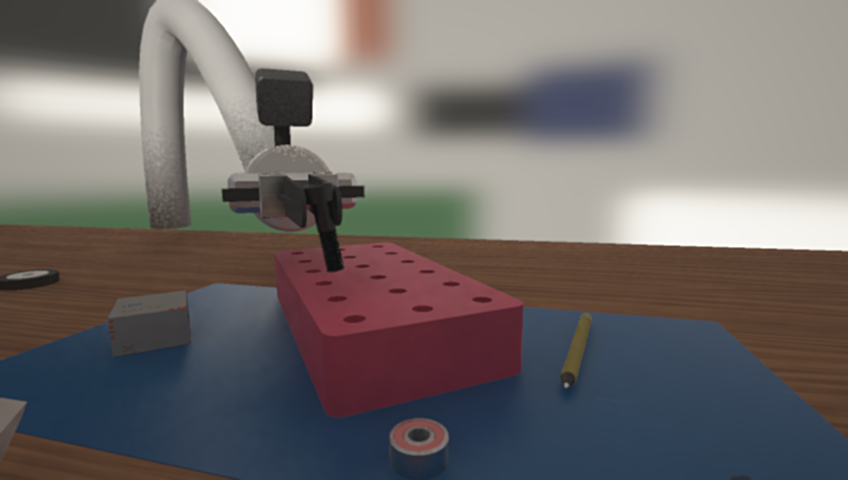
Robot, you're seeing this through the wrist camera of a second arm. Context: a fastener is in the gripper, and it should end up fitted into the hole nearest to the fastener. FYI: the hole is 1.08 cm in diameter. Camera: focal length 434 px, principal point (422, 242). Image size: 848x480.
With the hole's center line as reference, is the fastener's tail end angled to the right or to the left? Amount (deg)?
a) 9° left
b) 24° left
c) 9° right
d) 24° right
a
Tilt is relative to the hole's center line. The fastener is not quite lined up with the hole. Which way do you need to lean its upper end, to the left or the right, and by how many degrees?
To the right, 9°
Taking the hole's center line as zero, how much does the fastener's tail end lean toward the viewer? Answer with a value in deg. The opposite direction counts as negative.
+1
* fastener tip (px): (335, 269)
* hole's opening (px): (337, 298)
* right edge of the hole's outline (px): (347, 298)
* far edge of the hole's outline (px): (337, 295)
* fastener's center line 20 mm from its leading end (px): (327, 233)
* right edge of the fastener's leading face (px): (344, 267)
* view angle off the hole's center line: 73°
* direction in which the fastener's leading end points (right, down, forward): [0.16, 0.96, 0.22]
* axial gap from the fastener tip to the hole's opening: 17.1 mm
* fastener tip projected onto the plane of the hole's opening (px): (336, 300)
